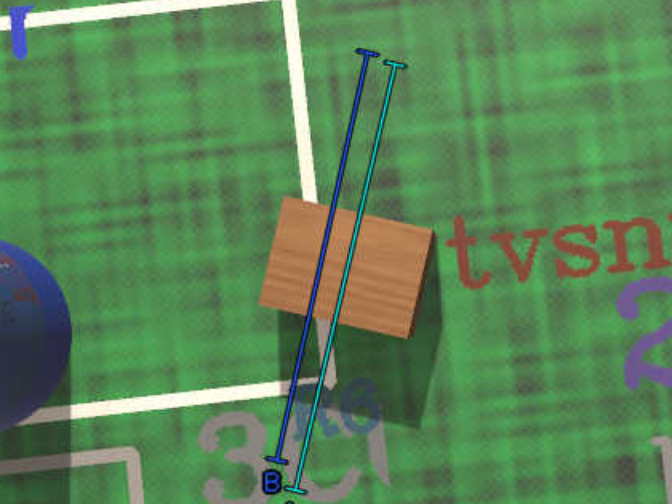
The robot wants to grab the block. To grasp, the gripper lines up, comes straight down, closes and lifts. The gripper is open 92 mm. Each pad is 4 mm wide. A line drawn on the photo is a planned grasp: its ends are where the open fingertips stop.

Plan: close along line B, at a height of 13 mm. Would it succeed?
Yes.
